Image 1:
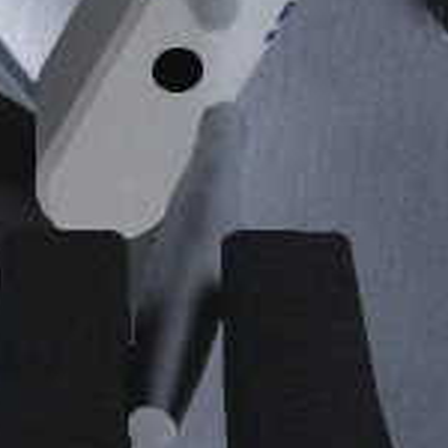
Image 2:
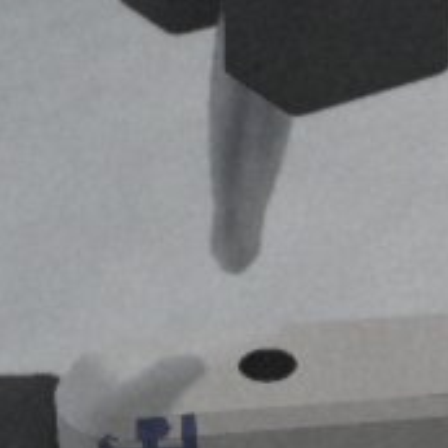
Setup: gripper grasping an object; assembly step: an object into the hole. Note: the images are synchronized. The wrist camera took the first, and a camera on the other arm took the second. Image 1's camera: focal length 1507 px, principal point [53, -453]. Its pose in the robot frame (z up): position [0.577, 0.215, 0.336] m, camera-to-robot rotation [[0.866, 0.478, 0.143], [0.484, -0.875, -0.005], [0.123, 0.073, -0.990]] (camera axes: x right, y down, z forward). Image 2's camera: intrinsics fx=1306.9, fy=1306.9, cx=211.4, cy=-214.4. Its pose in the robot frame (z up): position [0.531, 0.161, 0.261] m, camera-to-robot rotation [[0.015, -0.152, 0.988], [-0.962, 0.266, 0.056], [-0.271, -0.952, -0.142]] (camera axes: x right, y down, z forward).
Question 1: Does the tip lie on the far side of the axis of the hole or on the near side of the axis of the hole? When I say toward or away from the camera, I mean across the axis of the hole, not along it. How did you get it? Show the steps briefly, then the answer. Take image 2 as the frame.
Image 2: tip at [232, 263], hole at [267, 364]
Image 1: tip at [227, 112], hole at [177, 70]
Let g be the gap along the axis, d the offset away from image 2's camera, and s the offset to the right in image 2
s ≈ -2.5 mm
In image 2 it looks 8.1 mm out along the axis: 0.84 g + 0.54 d + 0.01 s = 8.1
In image 1 it looks 3.9 mm across the axis (right is positive): 0.78 d - 0.62 s = 3.9
Solving: g = 7.7 mm, d = 3.0 mm
Answer: Far side
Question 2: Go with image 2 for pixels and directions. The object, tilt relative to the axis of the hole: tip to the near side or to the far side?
Far side
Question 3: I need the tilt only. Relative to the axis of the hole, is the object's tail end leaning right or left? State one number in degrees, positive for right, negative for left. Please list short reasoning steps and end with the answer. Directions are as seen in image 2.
Tip at [232, 263]
10 mm back along its center line: [244, 169]
If it were straight, that would be at [226, 154]
The difference has a component of 16.9 px right
At about 11.88 px/mm, that's 16.9 / 11.88 = 1.4 mm
Its tail end leans asin(1.4 / 10) = 8° that way, so its tip points left
Answer: 8
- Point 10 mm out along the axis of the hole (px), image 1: [188, 136]
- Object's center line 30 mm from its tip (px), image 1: [166, 366]
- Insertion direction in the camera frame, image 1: [-0.02, -0.26, 0.96]
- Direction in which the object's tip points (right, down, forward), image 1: [0.26, -0.27, 0.93]
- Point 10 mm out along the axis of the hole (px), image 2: [261, 254]
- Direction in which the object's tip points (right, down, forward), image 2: [-0.09, 0.92, 0.37]
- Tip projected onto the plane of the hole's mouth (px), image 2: [237, 346]
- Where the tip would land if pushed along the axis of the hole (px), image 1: [217, 62]
